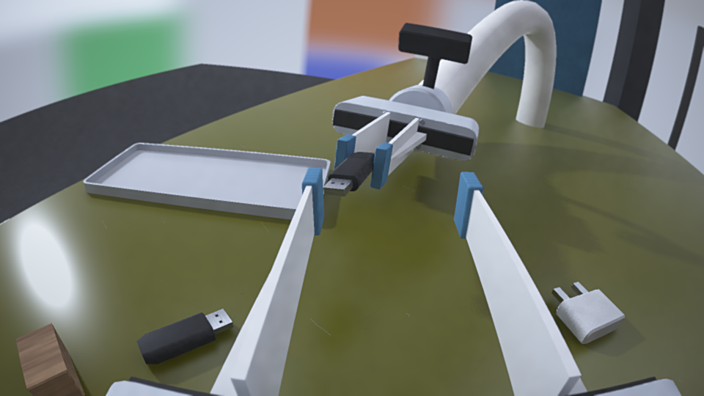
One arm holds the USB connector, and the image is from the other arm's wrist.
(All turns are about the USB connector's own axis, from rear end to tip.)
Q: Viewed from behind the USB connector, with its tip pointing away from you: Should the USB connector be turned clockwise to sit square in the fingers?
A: No
